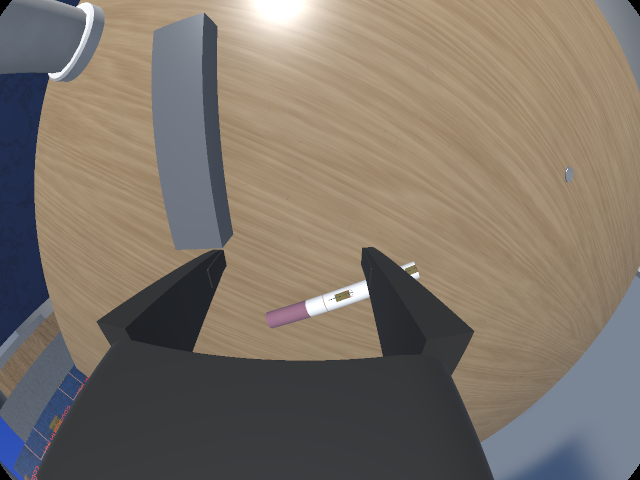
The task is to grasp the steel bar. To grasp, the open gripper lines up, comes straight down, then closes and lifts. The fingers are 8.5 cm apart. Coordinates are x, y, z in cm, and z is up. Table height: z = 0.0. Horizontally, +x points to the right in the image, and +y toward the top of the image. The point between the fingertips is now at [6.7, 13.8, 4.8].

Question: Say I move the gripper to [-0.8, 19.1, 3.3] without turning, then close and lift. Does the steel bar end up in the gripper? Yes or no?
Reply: No

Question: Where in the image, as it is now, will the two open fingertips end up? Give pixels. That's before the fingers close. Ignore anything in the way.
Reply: [133, 181] and [236, 167]

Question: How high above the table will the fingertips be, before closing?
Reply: 3.3 cm

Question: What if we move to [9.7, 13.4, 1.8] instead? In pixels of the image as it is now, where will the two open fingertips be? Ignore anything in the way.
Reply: [277, 244] and [392, 242]
